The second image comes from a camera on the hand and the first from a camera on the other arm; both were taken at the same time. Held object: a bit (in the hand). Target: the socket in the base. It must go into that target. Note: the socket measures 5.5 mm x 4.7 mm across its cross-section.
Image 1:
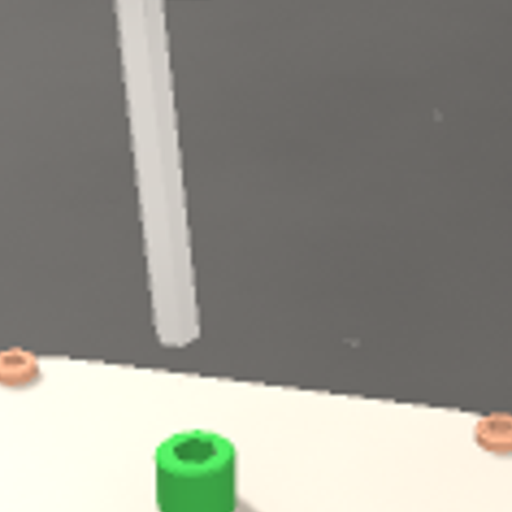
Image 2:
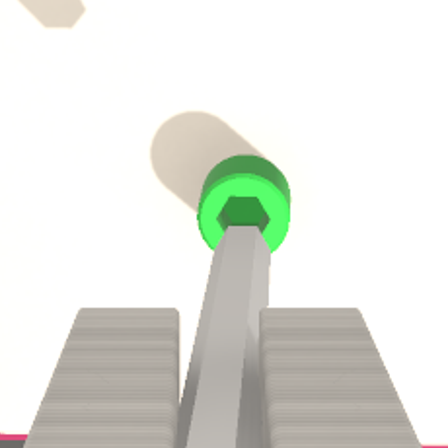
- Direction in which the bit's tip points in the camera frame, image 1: [0.06, 0.83, 0.56]
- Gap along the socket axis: 16.8 mm
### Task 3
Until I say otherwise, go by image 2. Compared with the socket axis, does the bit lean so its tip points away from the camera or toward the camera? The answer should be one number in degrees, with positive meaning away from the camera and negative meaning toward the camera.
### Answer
8
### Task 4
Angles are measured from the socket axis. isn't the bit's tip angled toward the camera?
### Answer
no
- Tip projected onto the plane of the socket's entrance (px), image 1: (183, 462)
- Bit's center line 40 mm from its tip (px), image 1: (141, 22)
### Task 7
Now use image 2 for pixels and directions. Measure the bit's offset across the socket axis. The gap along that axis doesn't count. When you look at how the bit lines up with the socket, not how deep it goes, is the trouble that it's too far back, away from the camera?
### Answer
No
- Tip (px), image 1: (177, 334)
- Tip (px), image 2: (242, 249)
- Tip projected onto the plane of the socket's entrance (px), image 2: (249, 193)
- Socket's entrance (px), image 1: (195, 450)
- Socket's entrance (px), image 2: (243, 219)
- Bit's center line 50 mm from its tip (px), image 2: (221, 403)
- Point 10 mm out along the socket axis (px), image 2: (239, 252)
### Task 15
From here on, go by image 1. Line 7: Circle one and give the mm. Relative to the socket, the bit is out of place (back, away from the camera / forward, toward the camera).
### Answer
Forward, toward the camera, 2.3 mm
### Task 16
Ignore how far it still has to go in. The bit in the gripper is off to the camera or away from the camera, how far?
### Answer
To the camera, 2.3 mm.
